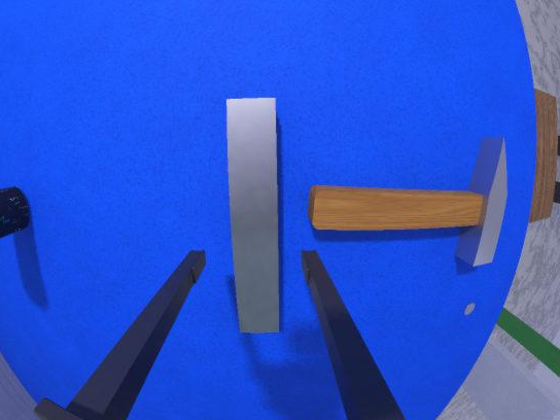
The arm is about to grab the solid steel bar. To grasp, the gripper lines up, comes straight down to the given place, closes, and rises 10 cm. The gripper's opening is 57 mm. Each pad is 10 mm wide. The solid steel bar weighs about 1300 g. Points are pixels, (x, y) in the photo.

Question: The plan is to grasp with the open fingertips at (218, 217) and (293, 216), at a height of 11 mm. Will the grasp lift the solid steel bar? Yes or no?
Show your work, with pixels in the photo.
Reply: Way in: clear.
The fingers overlap it by 17 mm from their tips.
Width at the pads: 32 mm
Once gripped, the pads press on it head-on.
Weight: about 1300 g
Center of mass: (255, 227), 7 mm horizontally from the middle of where it's gripped
The pads can hold that.
Answer: Yes
